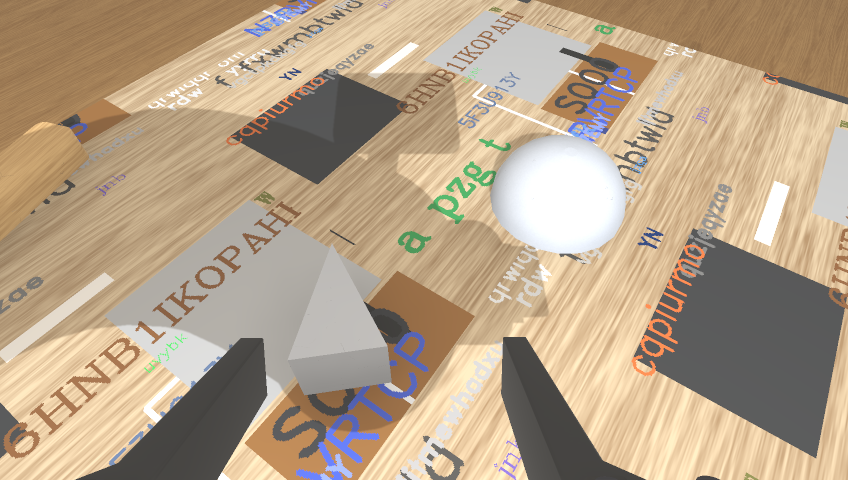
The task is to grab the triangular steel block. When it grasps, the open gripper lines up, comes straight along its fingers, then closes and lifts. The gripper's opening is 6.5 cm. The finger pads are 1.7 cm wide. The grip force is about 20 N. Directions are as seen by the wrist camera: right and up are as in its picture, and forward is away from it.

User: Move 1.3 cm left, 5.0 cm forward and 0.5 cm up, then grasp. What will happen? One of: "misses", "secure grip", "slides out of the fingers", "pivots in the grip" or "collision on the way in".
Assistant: secure grip
